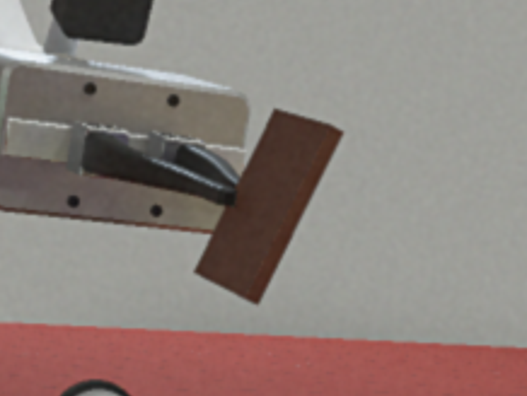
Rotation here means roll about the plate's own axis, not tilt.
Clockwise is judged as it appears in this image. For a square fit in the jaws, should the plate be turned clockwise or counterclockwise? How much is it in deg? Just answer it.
Counterclockwise, 19 degrees
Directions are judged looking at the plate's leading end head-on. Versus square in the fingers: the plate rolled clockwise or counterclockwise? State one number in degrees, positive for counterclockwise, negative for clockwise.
-19
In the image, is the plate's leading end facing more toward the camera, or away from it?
Toward
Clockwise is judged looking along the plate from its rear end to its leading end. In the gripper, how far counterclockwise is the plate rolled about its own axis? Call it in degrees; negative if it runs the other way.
+19
